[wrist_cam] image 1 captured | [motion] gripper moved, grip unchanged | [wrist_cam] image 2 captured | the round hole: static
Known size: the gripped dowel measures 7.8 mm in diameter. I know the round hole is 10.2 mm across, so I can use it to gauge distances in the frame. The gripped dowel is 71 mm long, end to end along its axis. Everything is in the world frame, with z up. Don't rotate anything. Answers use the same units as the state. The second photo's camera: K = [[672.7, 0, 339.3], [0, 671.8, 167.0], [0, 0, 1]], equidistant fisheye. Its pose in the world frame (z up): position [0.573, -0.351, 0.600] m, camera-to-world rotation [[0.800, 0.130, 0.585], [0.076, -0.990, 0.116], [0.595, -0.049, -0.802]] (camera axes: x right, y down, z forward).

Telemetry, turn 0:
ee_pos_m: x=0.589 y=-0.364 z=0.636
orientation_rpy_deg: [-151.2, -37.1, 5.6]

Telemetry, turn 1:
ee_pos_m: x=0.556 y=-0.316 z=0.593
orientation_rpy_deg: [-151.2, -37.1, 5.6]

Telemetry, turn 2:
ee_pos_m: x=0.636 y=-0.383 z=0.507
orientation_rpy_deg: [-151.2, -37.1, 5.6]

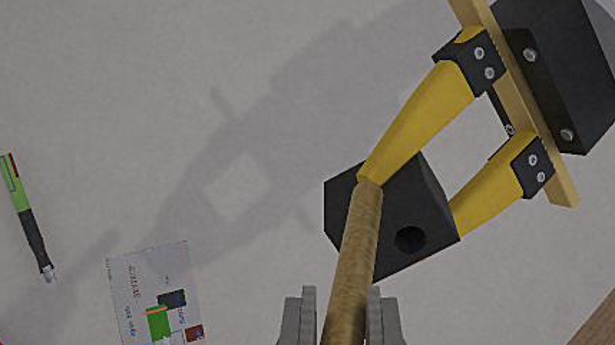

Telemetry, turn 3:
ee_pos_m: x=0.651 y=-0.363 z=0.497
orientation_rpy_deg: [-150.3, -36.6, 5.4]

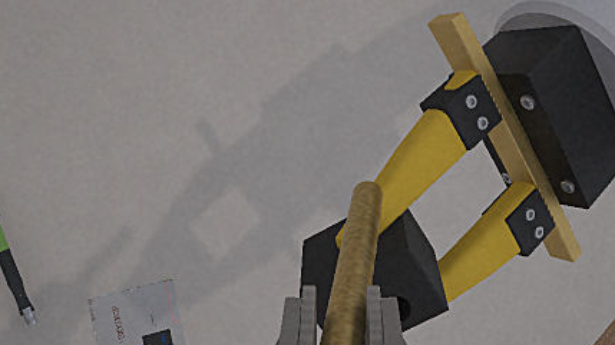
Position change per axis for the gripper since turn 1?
x=0.095 y=-0.047 z=-0.096
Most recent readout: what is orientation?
[-150.3, -36.6, 5.4]
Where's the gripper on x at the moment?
0.651 m
